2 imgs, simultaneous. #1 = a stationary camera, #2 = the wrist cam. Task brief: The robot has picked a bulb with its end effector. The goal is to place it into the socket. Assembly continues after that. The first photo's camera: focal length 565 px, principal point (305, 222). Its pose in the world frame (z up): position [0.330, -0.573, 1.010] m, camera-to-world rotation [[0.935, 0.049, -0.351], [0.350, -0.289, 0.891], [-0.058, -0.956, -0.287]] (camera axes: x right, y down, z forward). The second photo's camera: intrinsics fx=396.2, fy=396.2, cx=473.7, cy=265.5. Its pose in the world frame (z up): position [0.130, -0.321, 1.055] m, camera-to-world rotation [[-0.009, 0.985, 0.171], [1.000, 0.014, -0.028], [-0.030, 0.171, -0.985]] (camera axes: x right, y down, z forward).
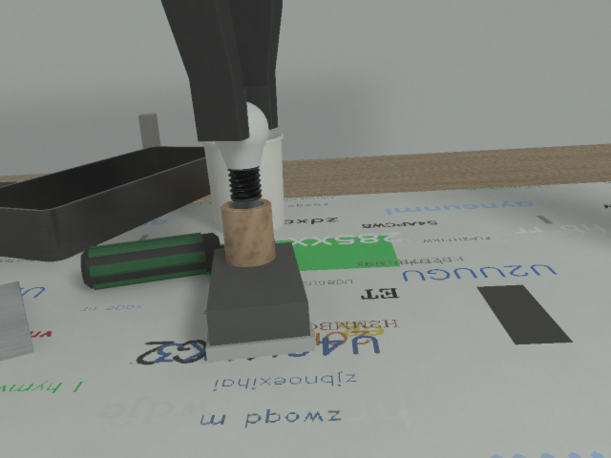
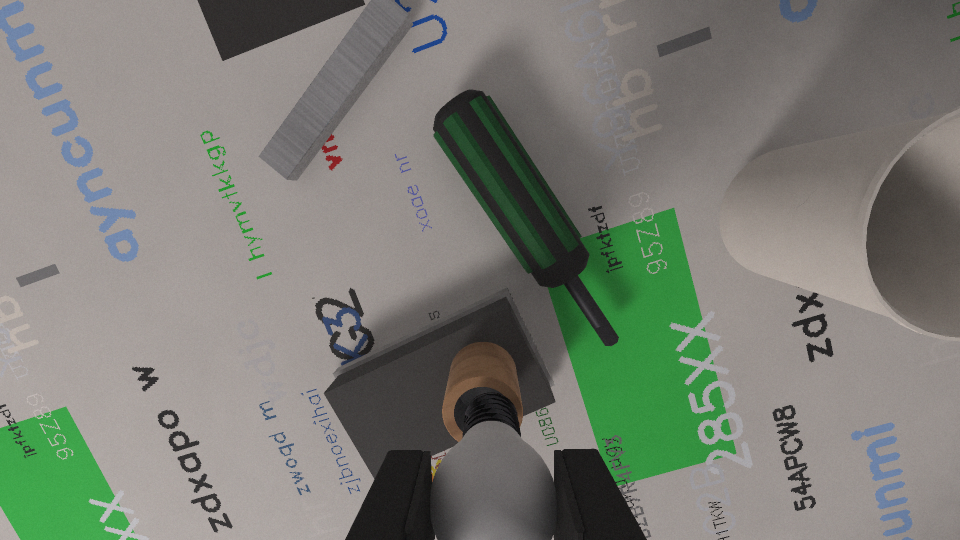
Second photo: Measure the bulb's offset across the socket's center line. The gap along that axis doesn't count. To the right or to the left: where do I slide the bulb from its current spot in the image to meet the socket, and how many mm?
To the left, 2.7 mm
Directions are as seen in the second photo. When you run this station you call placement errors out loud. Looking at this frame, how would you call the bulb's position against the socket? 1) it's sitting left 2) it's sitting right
2
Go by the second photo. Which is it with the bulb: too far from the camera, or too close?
Too close to the camera, 0.7 mm.
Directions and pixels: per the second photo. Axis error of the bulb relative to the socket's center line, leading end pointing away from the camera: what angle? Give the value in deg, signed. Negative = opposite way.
0
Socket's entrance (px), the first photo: (245, 204)
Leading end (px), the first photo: (246, 198)
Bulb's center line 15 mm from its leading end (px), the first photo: (243, 169)
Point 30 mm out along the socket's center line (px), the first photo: (240, 146)
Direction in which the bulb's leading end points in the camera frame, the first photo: [0.06, 0.96, 0.29]
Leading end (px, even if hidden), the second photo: (491, 415)
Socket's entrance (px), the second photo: (482, 413)
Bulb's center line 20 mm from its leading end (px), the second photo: (492, 456)
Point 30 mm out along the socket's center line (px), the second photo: (481, 478)
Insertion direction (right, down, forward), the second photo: [0.03, -0.17, 0.98]
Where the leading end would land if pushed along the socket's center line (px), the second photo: (491, 411)
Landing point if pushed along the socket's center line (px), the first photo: (247, 202)
